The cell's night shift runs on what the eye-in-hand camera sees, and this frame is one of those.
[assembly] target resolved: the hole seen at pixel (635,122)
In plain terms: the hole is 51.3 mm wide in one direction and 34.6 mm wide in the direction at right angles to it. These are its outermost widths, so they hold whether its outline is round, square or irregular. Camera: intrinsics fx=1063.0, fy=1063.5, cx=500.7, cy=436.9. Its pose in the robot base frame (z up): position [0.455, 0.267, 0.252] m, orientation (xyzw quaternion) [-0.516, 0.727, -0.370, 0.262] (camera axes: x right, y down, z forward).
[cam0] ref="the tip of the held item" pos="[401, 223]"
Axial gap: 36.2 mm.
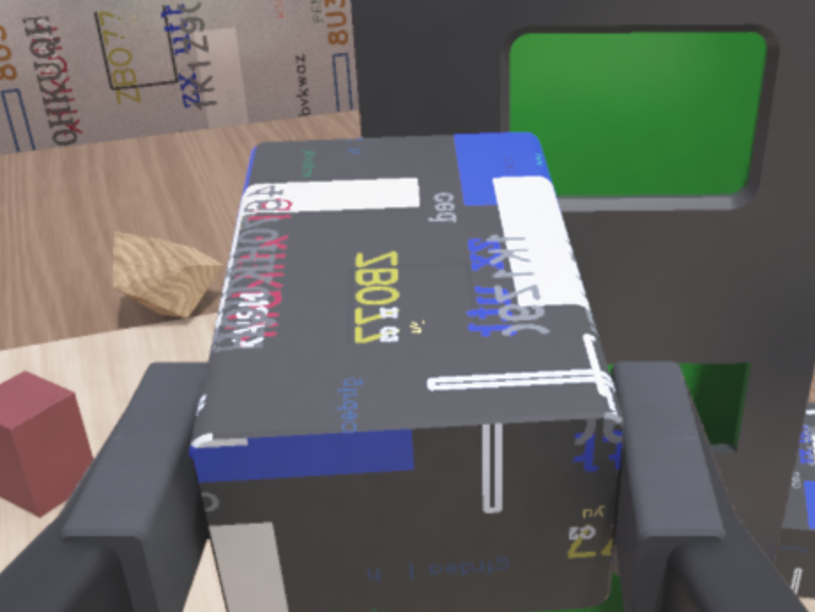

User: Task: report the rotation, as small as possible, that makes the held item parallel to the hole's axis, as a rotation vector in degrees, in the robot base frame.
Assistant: [1, 3, -4]

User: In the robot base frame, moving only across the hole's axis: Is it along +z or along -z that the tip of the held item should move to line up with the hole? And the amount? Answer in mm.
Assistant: +z, 5.0 mm

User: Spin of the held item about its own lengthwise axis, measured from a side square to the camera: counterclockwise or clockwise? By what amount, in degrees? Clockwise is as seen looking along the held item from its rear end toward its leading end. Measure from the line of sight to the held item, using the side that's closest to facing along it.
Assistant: counterclockwise, 1°

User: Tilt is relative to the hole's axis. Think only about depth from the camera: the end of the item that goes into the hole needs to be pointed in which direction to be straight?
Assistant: Away from the camera

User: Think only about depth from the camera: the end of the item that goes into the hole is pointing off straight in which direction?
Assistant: Toward the camera

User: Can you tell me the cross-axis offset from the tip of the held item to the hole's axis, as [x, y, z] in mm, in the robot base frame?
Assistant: [-14.1, -44.2, 5.0]

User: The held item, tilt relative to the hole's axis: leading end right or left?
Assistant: left

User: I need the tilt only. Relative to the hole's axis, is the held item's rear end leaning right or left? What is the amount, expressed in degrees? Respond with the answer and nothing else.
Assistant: right, 4°

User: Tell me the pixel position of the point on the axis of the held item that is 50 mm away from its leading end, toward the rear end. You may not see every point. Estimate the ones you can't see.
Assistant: [409, 386]

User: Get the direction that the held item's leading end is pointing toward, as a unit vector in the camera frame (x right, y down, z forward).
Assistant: [-0.10, -0.62, 0.78]

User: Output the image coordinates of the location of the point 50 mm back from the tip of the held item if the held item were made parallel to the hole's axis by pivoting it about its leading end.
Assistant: [384, 373]

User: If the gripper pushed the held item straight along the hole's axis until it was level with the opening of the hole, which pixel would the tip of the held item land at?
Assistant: [409, 148]
